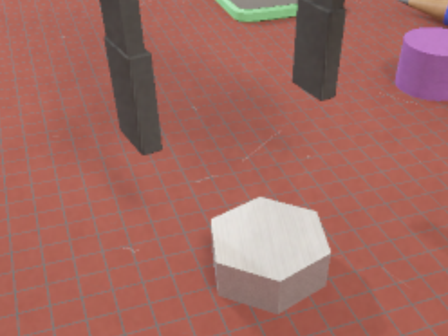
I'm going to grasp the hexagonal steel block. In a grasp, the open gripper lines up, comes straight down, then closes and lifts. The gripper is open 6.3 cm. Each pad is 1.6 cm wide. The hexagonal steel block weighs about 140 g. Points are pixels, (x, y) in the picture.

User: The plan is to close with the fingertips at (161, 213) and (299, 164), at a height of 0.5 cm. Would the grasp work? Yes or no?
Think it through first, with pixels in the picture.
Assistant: Way in: clear.
Between the pads: nothing. They close 1.4 cm to the side of it.
Answer: No
